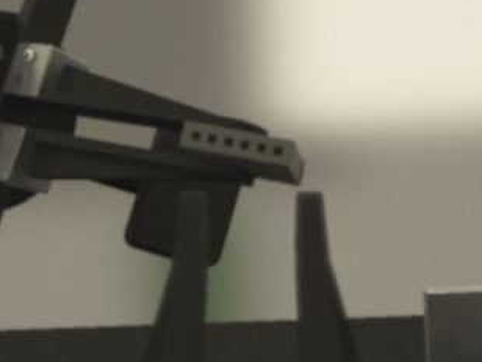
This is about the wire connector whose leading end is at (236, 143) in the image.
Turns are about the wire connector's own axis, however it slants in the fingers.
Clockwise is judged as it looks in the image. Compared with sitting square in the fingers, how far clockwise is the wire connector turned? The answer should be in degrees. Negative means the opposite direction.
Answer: -4.2
